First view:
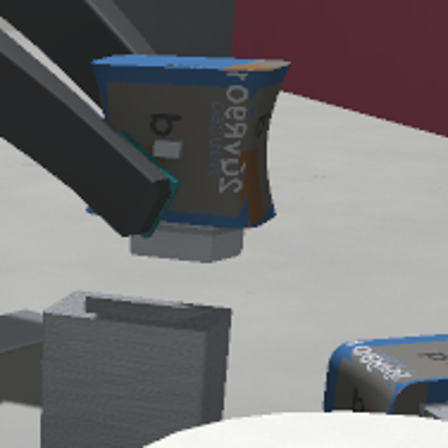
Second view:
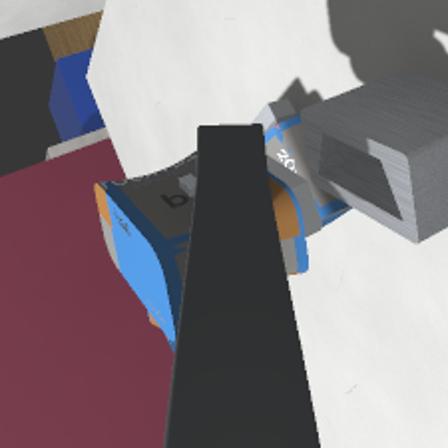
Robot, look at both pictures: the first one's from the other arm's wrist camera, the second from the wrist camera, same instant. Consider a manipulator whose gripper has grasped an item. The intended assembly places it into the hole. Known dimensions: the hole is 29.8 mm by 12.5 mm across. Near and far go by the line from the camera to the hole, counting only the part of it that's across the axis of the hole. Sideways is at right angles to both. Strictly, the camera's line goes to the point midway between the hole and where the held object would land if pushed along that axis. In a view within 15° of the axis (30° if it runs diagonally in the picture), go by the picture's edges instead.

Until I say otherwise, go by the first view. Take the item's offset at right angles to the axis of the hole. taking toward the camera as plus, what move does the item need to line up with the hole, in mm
-1.3 mm
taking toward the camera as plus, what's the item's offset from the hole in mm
+1.3 mm
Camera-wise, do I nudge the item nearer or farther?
farther
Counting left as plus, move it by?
7.8 mm
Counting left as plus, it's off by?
-7.8 mm
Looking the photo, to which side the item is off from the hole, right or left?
Right
